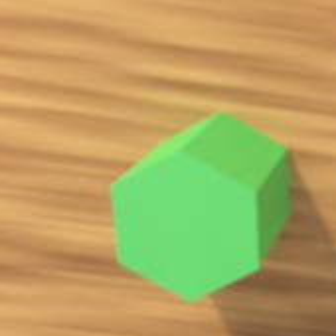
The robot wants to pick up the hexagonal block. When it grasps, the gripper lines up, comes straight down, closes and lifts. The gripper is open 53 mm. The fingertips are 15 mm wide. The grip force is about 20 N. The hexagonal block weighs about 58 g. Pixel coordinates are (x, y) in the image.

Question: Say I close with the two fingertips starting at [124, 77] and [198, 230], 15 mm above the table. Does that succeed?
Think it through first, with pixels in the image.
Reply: Way in: a finger hits the hexagonal block at [193, 258].
Answer: No.
